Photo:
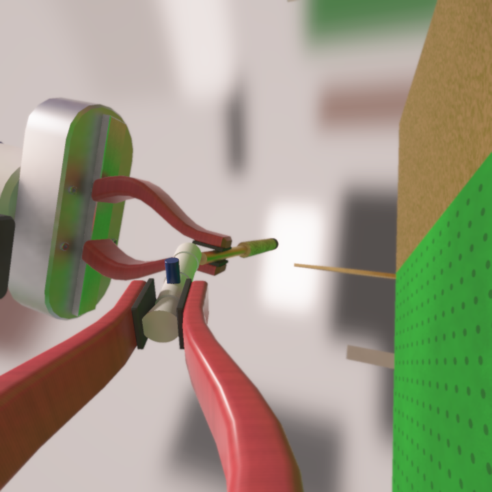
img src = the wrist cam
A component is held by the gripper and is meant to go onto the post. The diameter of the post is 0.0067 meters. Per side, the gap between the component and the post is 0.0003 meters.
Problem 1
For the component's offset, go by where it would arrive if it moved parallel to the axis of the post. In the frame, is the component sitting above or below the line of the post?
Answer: Above

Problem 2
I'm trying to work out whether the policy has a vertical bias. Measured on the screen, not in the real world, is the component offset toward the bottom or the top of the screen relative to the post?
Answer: Top

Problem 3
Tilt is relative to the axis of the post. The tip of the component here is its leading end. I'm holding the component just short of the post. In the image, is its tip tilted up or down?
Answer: Up

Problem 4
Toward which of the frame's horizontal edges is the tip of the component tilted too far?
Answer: Toward the top edge

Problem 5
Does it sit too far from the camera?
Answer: Yes.

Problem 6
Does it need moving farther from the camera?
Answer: No.

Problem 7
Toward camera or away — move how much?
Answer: 5 mm toward the camera.

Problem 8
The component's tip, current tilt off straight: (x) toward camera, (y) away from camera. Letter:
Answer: y
